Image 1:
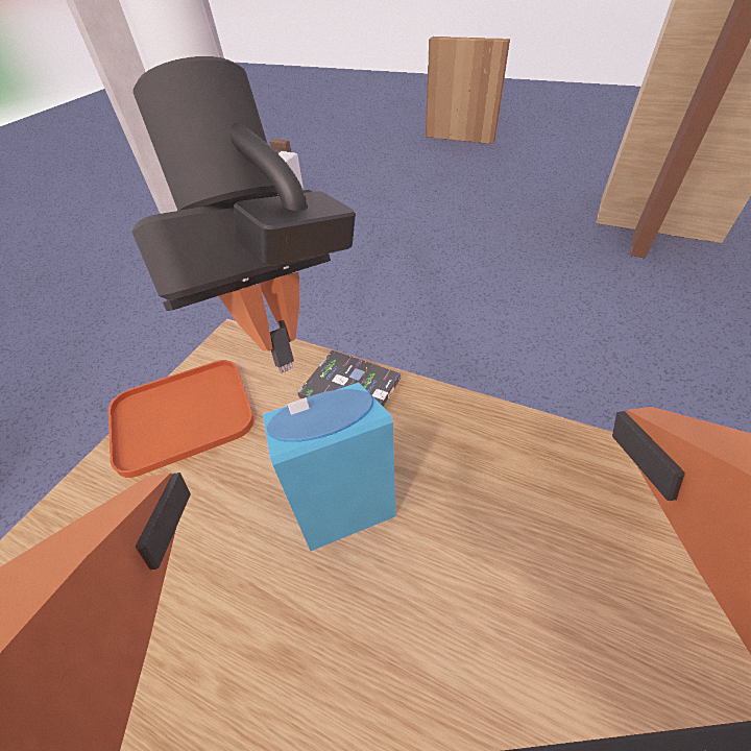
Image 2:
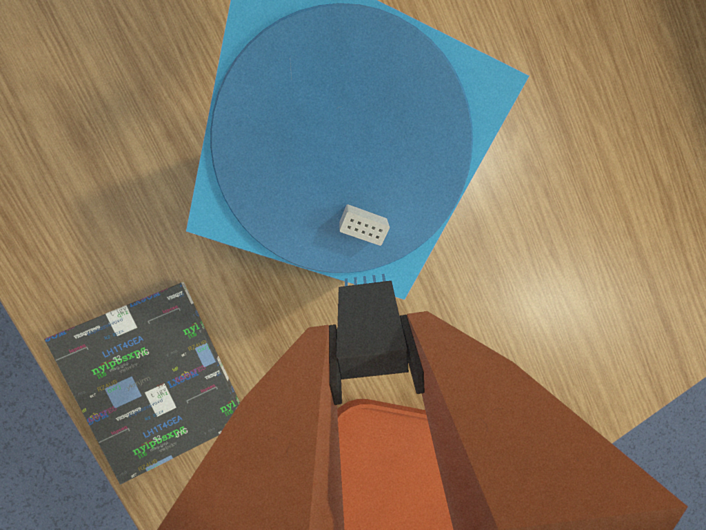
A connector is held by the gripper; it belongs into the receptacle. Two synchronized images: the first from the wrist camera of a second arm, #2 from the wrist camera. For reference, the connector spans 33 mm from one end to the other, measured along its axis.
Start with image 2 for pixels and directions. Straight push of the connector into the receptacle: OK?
Not yet. Twist the connector 29° clockwise, as seen from its back end. Shift the connector 2 mm right and 4 mm towards the camera. Then guide it straight in.
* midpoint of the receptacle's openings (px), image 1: (297, 402)
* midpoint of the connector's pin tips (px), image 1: (287, 371)
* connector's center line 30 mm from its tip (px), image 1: (276, 333)
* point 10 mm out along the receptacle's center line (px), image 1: (293, 390)
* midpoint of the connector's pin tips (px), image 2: (365, 281)
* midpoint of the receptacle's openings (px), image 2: (364, 229)
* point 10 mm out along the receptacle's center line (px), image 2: (367, 242)
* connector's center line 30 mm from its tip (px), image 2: (372, 356)
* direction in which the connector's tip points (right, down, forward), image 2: [-0.01, -0.47, 0.88]
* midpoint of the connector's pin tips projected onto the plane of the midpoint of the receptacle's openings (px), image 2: (359, 241)
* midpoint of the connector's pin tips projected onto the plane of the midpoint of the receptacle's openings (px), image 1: (296, 400)

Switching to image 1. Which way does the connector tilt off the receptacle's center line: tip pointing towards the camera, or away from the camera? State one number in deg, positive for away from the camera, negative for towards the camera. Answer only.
1
